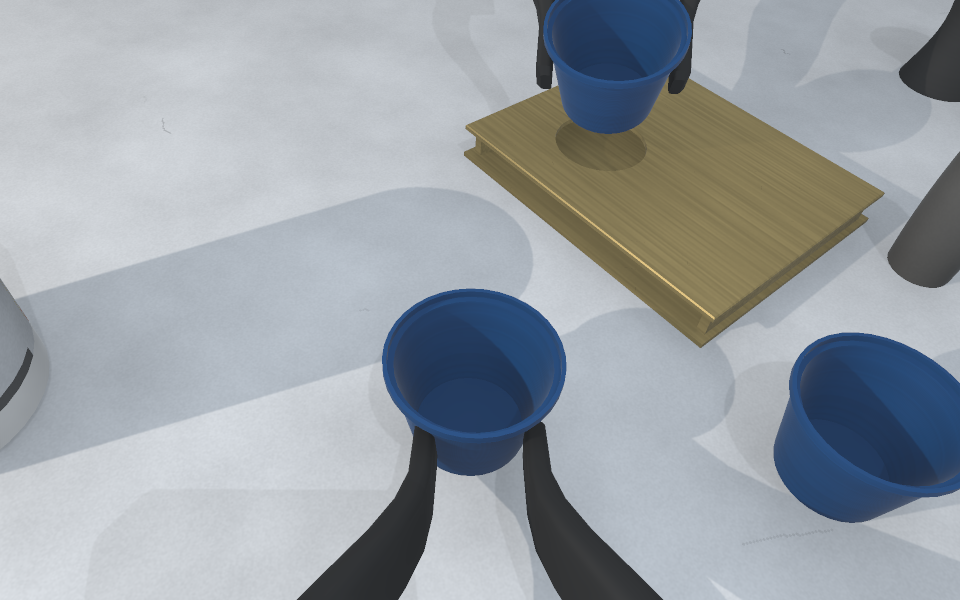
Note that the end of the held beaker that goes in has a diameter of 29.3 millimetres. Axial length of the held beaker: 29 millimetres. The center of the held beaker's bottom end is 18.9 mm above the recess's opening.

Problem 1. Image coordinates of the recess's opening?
[601, 142]

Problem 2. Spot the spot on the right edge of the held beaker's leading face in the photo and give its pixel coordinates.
[652, 104]

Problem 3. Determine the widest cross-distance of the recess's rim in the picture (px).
92 px

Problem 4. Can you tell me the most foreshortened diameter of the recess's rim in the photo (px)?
54 px

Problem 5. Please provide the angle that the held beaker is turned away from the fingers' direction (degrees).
71°

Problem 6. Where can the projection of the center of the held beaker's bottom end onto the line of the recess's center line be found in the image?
[611, 94]

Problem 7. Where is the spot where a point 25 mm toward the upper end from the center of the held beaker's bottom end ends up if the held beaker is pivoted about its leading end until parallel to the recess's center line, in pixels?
[623, 23]

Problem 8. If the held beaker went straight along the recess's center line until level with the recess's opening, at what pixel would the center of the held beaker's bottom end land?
[596, 145]

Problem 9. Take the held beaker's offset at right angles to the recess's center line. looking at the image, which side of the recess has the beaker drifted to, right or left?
left

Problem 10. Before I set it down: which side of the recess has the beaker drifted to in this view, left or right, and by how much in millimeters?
Left, 1.2 millimeters

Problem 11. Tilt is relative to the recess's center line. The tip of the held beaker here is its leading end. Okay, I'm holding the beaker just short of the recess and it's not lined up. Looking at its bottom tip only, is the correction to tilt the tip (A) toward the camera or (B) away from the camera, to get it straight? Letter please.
A

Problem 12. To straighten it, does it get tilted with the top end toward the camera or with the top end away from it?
Top away

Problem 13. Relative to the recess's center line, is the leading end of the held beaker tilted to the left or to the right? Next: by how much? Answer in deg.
Right, 3°

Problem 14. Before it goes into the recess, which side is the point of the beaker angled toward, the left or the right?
It's angled toward the right.

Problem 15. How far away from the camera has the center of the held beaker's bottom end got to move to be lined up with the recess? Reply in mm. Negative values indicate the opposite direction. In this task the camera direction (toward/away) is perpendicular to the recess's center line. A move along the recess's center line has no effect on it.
2.6

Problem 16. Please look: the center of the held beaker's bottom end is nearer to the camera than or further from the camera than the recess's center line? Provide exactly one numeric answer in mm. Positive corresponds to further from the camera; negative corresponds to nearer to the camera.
-2.6

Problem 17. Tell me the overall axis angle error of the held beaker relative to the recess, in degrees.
17°
